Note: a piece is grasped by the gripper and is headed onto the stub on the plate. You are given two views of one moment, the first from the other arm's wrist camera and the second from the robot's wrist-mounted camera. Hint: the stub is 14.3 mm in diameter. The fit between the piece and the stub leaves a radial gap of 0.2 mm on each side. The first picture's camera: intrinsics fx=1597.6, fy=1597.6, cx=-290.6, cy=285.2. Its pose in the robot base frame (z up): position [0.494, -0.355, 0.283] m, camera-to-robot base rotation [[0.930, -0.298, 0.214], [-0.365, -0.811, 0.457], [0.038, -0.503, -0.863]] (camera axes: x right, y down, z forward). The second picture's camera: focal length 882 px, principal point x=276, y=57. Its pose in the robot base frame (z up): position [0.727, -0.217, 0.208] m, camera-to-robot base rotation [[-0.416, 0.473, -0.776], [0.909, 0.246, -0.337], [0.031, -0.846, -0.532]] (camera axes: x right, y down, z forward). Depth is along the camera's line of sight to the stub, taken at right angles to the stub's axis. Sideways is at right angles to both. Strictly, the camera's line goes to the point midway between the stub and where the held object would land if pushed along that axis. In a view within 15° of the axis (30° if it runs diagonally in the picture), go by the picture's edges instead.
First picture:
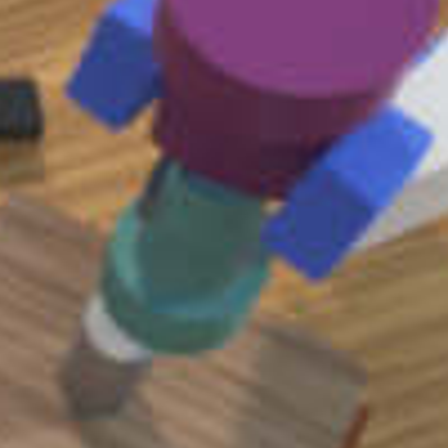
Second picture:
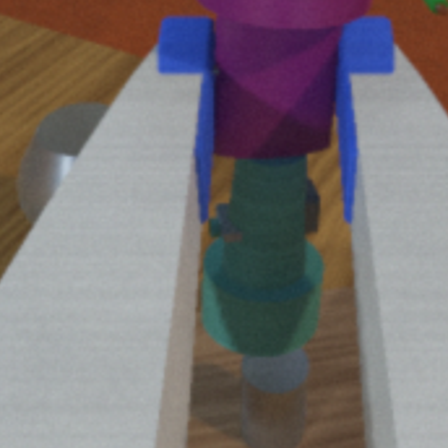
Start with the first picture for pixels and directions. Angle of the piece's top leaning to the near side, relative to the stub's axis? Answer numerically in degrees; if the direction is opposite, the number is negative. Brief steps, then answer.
Leading end at x=175, y=288
50 mm back along its center line: x=244, y=120
If it were straight, that would be at x=285, y=95
The difference has a component of 37.7 px to the near side
At about 5.94 px/mm, that's 37.7 / 5.94 = 6.3 mm
Its top leans asin(6.3 / 50) = 7° that way, so its leading end points to the far side
=> 7
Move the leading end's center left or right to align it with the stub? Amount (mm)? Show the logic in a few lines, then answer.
Leading end at x=175, y=288, stub at x=128, y=324
Gap along the axis ≈ 15.5 mm
Pushed straight on, it lands at x=148, y=335
Its miss has a component of 22.7 px right
Scale that way ≈ 6.21 px/mm
Offset = 22.7 / 6.21 = 3.7 mm
=> Left, 3.7 mm
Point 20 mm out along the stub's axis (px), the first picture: x=162, y=262
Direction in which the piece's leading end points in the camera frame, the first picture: [0.08, 0.44, 0.90]
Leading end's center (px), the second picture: x=259, y=316
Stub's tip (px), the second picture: x=275, y=364
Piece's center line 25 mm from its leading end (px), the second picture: x=267, y=212
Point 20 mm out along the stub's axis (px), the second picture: x=278, y=298
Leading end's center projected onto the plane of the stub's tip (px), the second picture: x=258, y=366
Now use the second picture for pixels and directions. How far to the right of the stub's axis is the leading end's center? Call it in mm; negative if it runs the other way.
-3.6
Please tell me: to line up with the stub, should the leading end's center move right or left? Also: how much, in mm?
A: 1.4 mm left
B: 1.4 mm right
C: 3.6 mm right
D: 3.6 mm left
C
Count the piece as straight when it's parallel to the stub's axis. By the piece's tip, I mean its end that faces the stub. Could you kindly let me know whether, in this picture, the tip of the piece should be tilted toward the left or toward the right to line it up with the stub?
The tip should be tilted toward the right.
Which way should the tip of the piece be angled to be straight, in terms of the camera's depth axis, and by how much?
Away from the camera, 8°
